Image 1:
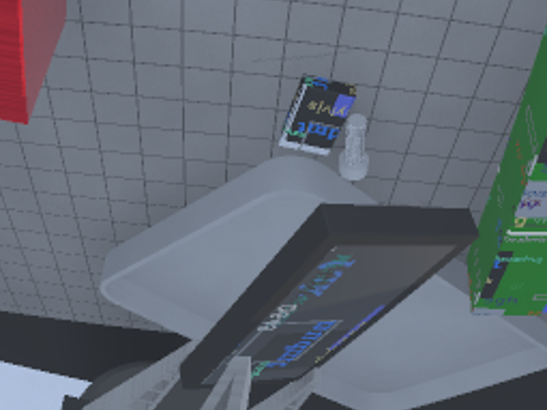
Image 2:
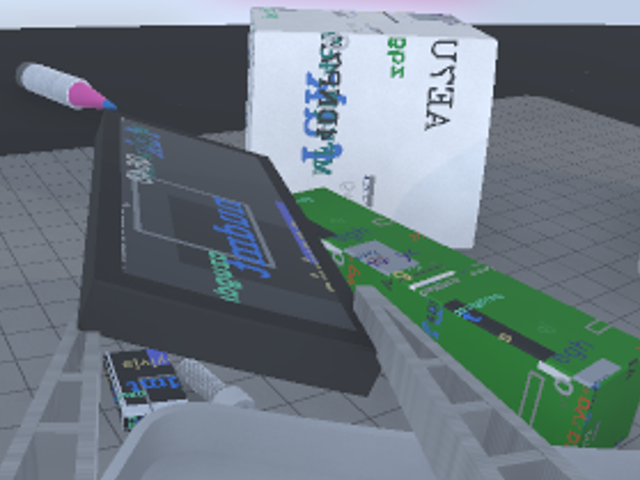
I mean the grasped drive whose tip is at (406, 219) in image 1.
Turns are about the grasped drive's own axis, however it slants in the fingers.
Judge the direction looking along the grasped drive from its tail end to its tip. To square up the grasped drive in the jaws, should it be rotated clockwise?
no
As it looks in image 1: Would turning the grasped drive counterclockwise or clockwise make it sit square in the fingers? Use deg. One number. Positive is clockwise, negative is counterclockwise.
+17
